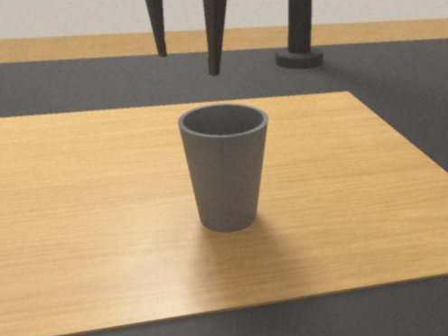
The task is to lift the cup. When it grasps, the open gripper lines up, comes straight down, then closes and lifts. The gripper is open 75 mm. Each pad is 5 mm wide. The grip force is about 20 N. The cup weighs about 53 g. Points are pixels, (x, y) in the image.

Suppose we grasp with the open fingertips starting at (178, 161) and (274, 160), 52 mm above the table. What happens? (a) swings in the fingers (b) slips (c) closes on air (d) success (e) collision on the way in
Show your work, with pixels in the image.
Way in: clear.
The fingers overlap it by 35 mm from their tips.
Width at the pads: 63 mm
Once gripped, the pads press on it head-on.
Weight: about 53 g
Center of mass: (226, 171), 1 mm horizontally from the middle of where it's gripped
The pads can hold that.
Answer: d
